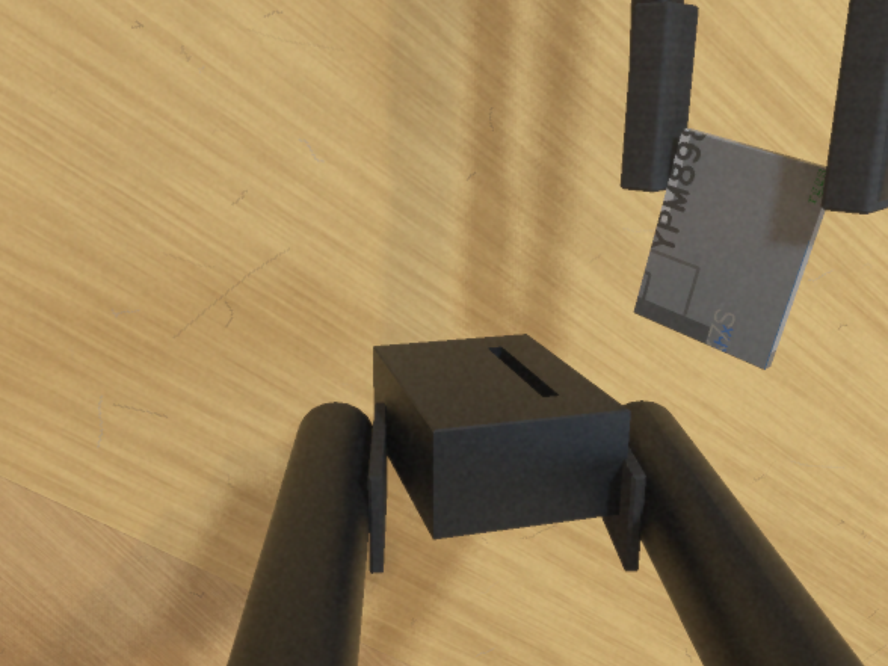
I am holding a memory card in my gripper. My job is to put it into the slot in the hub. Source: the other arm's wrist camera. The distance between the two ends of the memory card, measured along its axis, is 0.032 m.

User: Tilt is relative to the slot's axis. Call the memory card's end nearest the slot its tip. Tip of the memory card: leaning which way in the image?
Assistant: Left
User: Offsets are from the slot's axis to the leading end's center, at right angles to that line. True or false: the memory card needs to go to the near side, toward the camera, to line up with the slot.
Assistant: True
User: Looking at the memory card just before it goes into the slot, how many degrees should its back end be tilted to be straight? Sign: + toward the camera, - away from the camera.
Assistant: -7°
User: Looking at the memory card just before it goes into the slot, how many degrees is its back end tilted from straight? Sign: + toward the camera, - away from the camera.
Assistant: +7°
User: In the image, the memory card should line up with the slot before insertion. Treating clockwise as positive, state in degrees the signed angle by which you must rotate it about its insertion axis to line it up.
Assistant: +32°
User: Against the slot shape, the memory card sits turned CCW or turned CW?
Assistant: CCW
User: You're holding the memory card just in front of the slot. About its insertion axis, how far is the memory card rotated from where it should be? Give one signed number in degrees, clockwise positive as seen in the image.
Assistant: -32°
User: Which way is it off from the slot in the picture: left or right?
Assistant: Right
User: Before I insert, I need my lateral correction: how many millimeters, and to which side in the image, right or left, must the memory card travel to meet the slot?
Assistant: 27.6 mm, left
